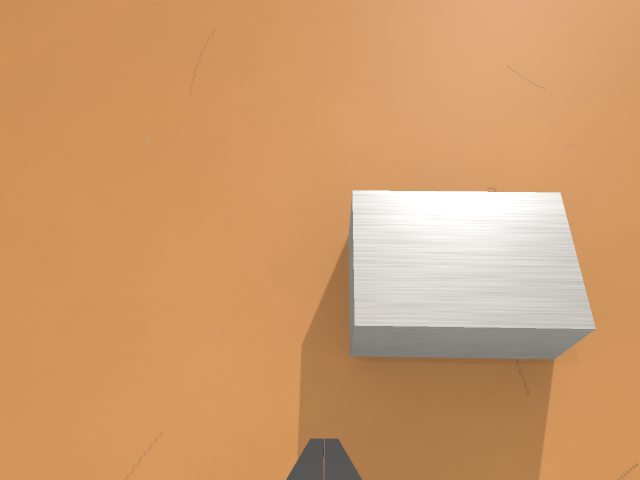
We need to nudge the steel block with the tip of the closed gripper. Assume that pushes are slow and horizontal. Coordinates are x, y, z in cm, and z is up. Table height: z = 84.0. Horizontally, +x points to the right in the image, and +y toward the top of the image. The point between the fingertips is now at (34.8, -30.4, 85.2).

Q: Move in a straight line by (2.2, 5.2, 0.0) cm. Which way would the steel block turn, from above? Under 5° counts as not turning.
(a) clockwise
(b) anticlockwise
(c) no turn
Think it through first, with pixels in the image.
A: The push goes from (324, 472) to (404, 261).
In the image, it goes mostly up.
The center of mass is at (454, 275).
The push's line passes left of the center of mass.
Pushing up, left of the center of mass, turns it clockwise.
Answer: a

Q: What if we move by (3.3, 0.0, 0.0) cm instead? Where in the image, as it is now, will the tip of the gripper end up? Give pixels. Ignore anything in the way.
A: (472, 471)

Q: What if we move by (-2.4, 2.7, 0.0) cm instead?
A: (228, 353)
